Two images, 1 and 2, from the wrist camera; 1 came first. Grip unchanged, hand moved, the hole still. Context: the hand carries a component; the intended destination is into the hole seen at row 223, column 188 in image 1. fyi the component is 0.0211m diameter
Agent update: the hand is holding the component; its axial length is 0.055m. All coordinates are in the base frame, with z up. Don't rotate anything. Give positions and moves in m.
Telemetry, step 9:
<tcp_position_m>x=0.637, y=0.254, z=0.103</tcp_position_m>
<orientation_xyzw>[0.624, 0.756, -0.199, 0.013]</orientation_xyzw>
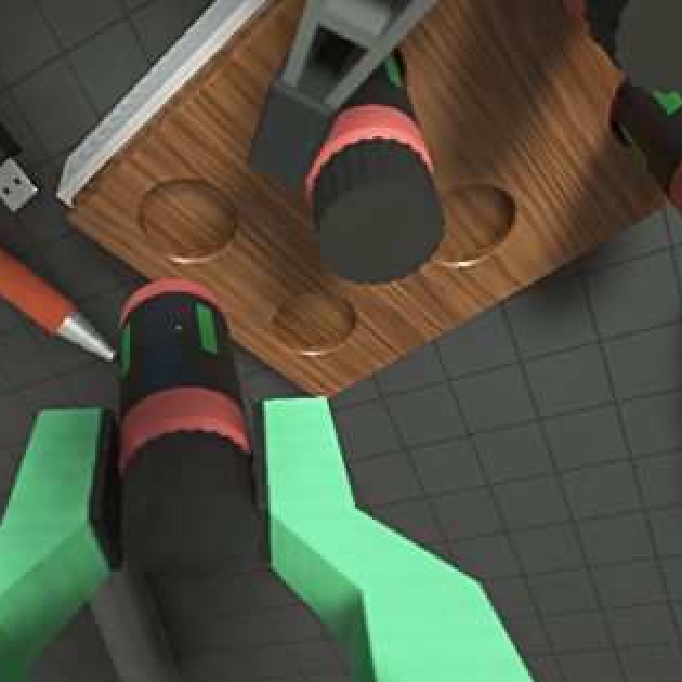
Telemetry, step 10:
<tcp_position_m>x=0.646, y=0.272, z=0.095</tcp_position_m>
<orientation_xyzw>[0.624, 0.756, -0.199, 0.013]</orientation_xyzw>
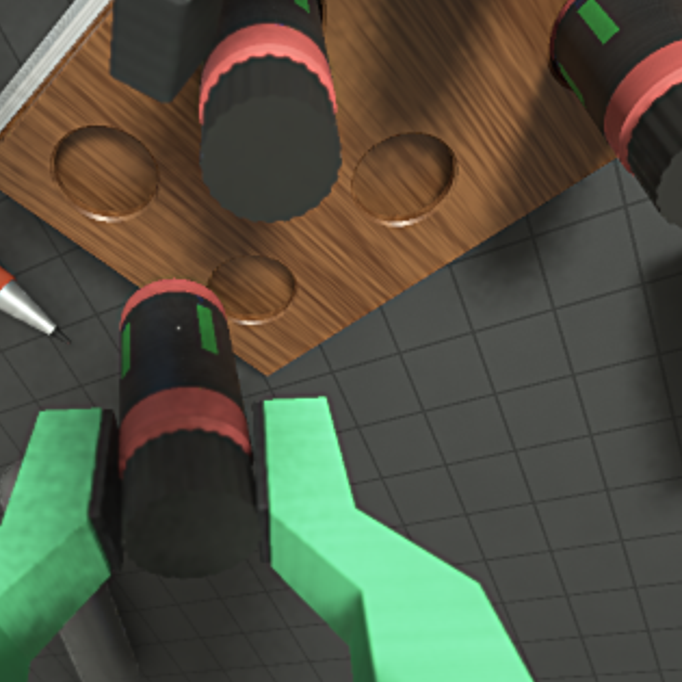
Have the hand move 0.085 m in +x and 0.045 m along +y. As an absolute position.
x=0.731, y=0.317, z=0.095
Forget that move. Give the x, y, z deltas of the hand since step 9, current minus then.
x=0.009, y=0.018, z=-0.008
